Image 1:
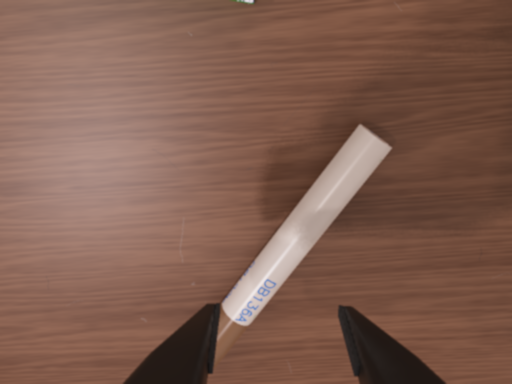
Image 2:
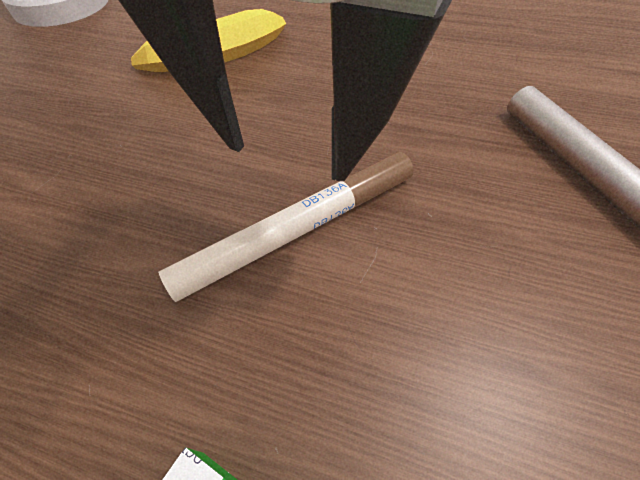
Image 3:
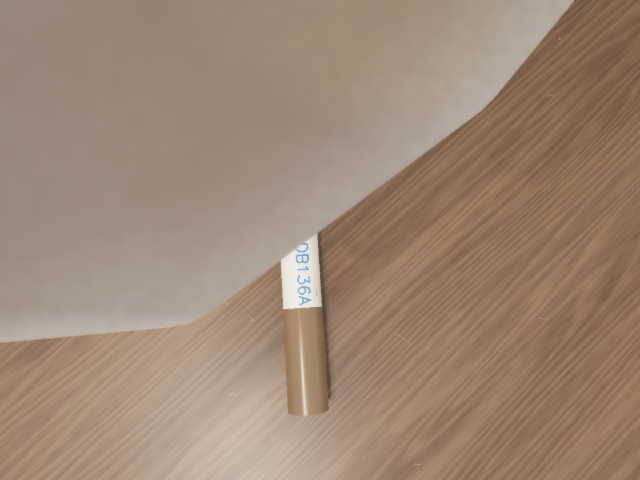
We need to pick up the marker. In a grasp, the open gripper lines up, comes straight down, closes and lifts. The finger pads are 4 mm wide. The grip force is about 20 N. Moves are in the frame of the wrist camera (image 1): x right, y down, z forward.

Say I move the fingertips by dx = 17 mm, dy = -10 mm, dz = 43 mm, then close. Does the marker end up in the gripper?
No

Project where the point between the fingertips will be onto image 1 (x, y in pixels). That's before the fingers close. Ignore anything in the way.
(313, 264)

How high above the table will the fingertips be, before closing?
7 mm
